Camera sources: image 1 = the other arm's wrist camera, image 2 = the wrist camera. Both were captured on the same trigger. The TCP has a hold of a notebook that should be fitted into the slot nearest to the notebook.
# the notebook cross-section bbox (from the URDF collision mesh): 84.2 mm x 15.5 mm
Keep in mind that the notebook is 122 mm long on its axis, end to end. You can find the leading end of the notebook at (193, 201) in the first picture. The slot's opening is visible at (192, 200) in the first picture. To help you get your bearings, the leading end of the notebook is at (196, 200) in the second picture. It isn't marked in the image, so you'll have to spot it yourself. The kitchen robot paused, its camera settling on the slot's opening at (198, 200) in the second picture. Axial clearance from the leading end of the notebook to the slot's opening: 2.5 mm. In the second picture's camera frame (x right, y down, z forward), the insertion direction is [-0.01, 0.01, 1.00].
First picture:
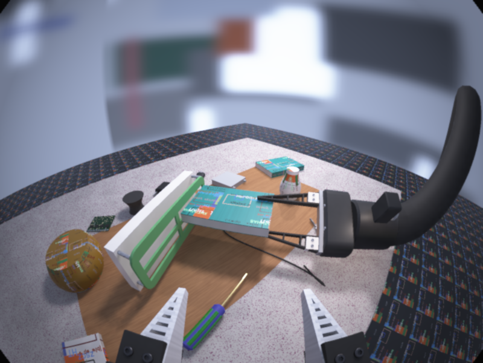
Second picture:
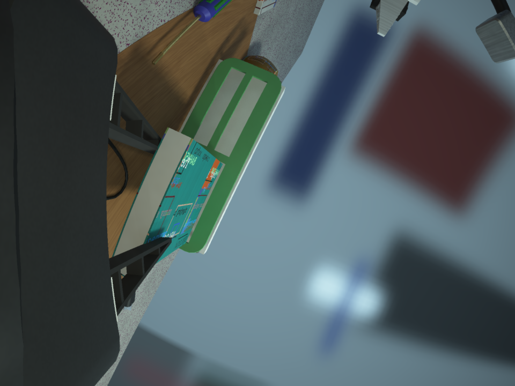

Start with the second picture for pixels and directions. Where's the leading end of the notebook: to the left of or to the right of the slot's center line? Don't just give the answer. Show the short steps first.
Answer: Leading end at (196, 200), slot at (198, 200)
Gap along the axis ≈ 2.5 mm
Pushed straight in, it lands at (196, 200)
Its miss has a component of 1.6 px left
Scale that way ≈ 1.01 px/mm
Offset = 1.6 / 1.01 = 1.6 mm
=> Left
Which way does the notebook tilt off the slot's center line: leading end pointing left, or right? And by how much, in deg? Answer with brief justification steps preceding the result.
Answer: Leading end at (196, 200)
50 mm back along its center line: (182, 202)
If it were straight, that would be at (182, 202)
The difference has a component of 0.0 px right
At about 1.23 px/mm, that's 0.0 / 1.23 = 0.0 mm
Its rear end leans asin(0.0 / 50) = 0° that way
=> 0°
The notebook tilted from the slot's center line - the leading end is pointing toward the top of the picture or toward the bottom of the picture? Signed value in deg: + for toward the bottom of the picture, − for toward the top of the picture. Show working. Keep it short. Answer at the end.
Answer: Leading end at (196, 200)
50 mm back along its center line: (182, 202)
If it were straight, that would be at (182, 202)
The difference has a component of 0.1 px toward the bottom of the picture
At about 1.3 px/mm, that's 0.1 / 1.3 = 0.1 mm
Its rear end leans asin(0.1 / 50) = 0° that way
=> 0
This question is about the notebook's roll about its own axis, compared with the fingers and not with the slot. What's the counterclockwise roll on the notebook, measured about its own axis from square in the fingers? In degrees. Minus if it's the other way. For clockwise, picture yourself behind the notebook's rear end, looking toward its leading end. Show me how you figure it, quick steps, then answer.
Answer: Across its leading end, its midline runs from (178, 239) to (215, 160)
Square in the fingers, that would run from (197, 244) to (196, 156)
So it's rolled about 26° clockwise
=> -26
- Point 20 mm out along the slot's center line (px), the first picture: (203, 202)
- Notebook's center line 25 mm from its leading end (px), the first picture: (208, 204)
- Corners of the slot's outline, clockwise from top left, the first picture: (202, 183), (203, 191), (180, 221), (178, 212)
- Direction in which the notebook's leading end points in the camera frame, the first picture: [-0.97, -0.11, 0.20]
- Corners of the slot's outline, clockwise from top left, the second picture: (210, 156), (225, 164), (188, 243), (173, 235)
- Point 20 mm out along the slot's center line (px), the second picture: (193, 201)
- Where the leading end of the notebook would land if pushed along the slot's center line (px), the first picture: (192, 201)
